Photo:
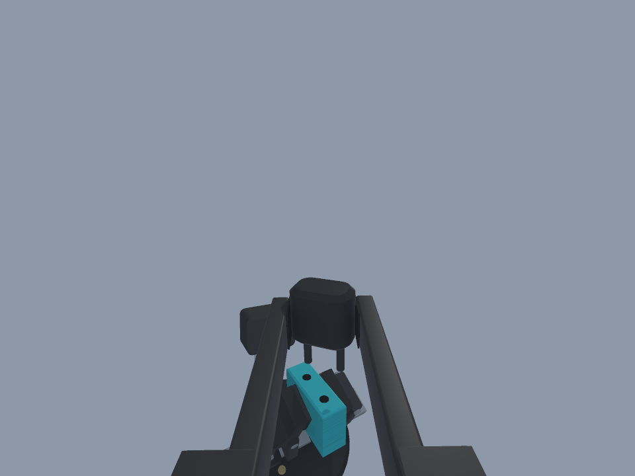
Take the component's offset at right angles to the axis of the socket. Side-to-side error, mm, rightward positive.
5 mm

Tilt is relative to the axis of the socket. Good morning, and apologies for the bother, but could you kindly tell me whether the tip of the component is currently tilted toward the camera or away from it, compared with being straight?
Toward

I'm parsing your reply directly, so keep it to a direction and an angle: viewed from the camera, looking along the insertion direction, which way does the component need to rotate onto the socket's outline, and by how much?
clockwise 37°

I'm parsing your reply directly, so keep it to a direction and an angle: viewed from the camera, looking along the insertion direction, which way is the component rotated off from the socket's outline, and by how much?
counterclockwise 37°

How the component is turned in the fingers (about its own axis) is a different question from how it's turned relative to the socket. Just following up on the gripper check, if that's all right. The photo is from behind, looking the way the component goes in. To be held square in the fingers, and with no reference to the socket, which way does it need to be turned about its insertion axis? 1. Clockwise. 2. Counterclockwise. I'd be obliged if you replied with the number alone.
2

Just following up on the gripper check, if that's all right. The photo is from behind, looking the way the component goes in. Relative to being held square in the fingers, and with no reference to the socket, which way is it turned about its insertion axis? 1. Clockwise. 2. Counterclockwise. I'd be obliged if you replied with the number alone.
1

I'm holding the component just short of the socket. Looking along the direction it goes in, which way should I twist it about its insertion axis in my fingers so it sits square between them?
Counterclockwise

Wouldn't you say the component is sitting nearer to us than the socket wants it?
No

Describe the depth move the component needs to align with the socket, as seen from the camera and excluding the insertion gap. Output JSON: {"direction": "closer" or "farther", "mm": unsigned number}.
{"direction": "closer", "mm": 3}

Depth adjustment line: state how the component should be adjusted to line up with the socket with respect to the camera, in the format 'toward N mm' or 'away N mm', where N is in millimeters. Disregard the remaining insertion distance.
toward 3 mm
